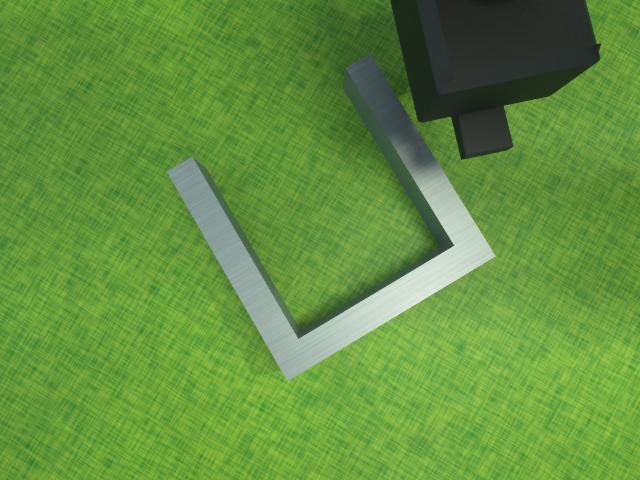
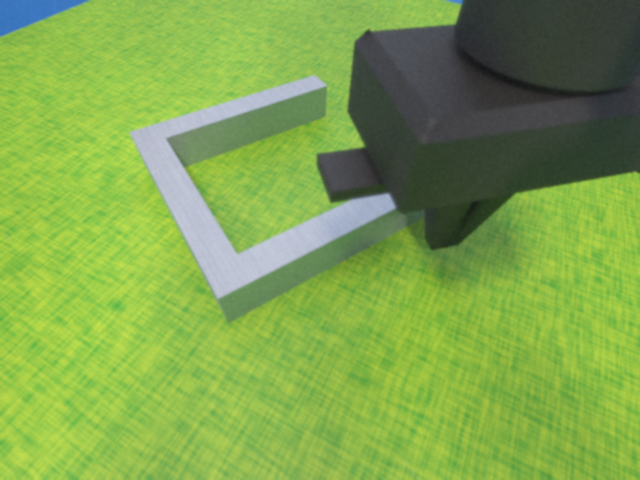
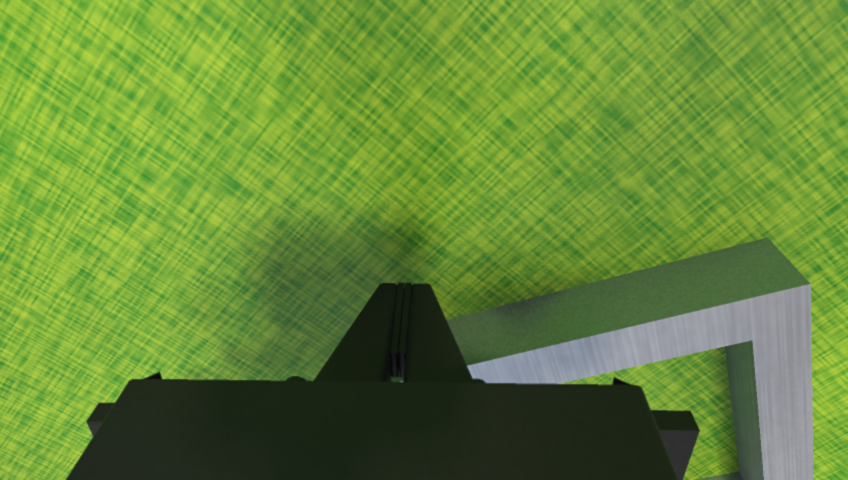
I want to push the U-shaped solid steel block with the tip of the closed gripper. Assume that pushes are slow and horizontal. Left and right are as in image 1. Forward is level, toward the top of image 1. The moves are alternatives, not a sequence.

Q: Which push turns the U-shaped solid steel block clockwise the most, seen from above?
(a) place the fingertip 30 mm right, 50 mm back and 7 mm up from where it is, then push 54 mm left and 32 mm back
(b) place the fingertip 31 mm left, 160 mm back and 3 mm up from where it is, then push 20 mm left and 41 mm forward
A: (b)
